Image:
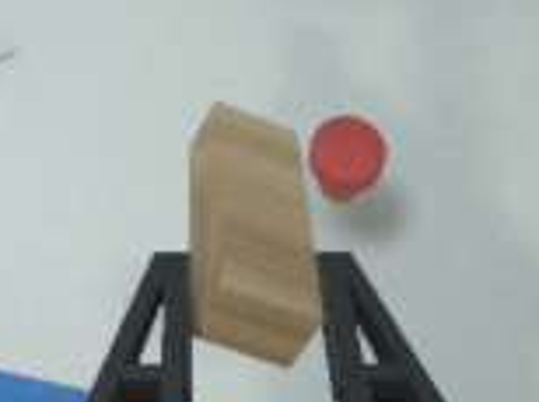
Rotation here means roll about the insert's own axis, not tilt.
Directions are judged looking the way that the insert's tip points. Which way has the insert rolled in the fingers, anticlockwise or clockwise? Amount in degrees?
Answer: Clockwise, 25°

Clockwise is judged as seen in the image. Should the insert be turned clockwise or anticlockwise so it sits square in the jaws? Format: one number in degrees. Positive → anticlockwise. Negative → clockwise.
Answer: 25
